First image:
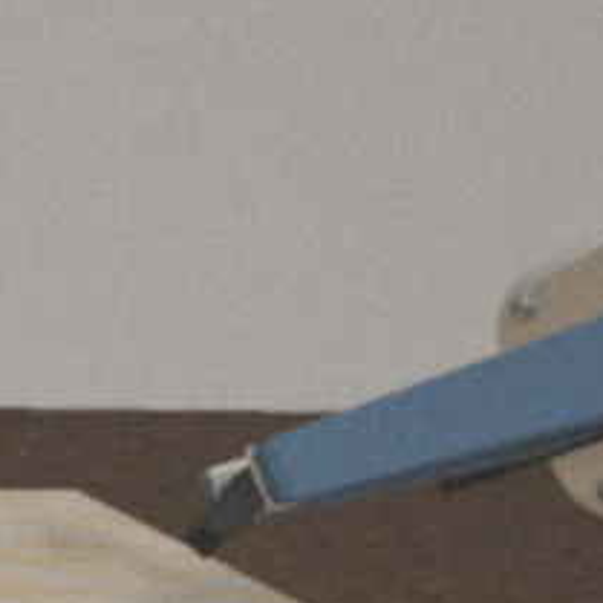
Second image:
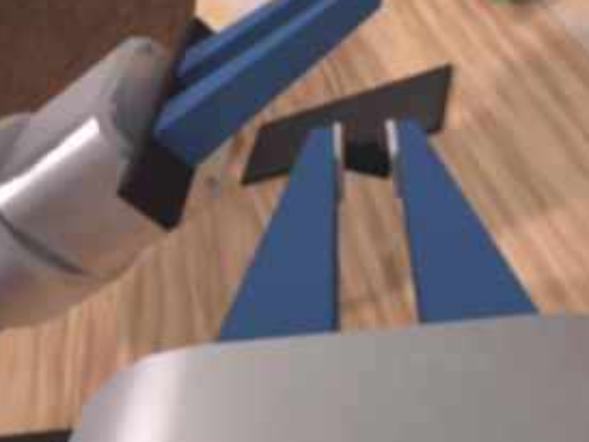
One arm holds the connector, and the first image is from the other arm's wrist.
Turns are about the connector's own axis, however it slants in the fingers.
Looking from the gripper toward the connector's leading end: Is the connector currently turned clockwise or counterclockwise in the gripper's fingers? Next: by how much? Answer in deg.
Clockwise, 18 degrees
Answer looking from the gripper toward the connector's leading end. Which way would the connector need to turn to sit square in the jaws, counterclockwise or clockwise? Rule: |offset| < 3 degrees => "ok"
Counterclockwise
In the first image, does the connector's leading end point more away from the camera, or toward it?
Toward
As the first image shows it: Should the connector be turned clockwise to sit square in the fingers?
Yes
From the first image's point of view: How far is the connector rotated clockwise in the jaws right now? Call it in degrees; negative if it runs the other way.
-18
